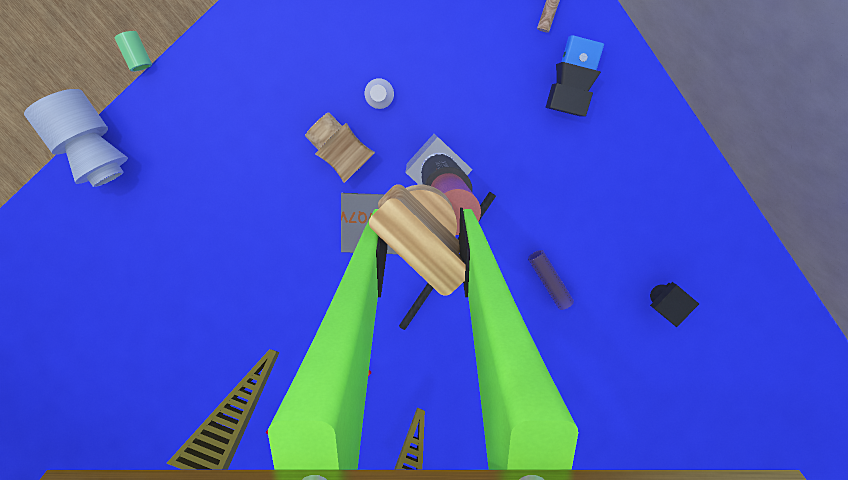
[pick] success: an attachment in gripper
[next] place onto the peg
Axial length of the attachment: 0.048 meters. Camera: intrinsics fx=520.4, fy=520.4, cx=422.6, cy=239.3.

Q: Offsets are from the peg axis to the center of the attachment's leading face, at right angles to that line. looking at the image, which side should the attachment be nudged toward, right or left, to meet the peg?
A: right
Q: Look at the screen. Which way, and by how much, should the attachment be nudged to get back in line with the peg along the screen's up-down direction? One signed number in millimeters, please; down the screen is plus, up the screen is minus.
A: -1.9 mm
